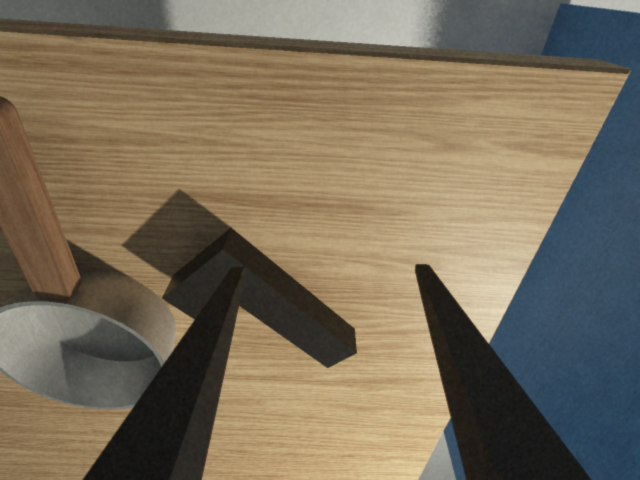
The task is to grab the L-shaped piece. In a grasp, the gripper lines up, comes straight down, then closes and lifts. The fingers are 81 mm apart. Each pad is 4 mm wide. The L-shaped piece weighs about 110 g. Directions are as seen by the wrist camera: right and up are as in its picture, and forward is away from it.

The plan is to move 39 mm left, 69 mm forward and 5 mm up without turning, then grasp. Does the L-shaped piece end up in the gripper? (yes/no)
no

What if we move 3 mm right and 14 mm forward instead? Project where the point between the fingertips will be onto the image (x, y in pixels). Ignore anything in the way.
[335, 265]

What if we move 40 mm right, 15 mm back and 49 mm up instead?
[422, 158]

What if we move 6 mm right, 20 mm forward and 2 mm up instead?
[340, 260]
